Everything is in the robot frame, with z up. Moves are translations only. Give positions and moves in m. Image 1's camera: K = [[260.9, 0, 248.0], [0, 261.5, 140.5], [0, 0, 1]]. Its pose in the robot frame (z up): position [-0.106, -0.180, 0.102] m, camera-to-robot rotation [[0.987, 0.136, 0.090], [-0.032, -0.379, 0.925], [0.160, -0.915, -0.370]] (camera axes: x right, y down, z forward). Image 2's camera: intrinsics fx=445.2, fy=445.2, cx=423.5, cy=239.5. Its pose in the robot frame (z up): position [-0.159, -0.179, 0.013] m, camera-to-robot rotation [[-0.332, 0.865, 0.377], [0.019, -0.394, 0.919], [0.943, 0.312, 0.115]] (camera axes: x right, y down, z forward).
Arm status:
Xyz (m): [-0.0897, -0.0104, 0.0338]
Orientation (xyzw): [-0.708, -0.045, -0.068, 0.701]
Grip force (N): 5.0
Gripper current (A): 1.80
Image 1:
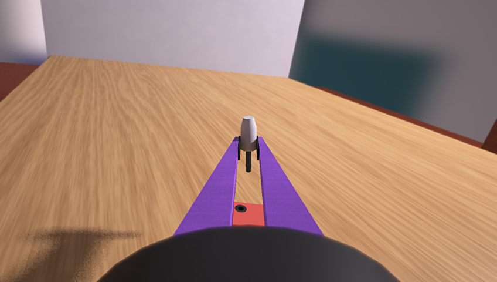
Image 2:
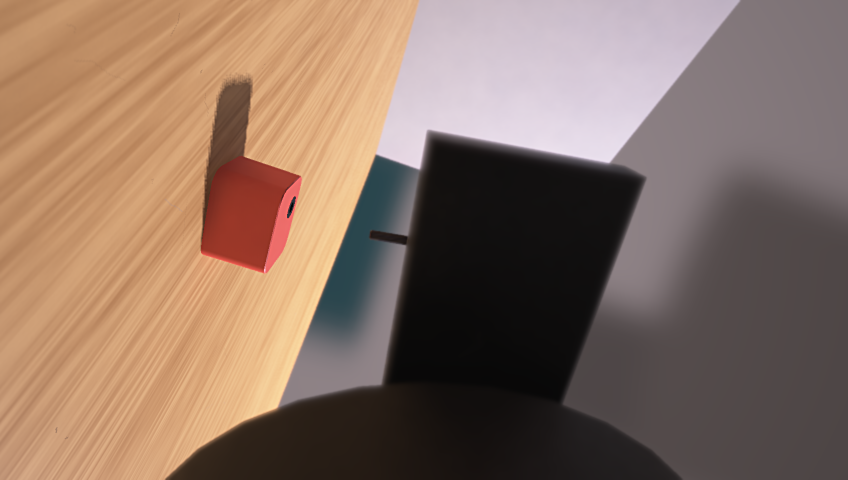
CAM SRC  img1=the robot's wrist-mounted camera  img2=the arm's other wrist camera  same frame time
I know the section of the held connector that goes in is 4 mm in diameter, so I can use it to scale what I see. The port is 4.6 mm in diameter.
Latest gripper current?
1.80 A
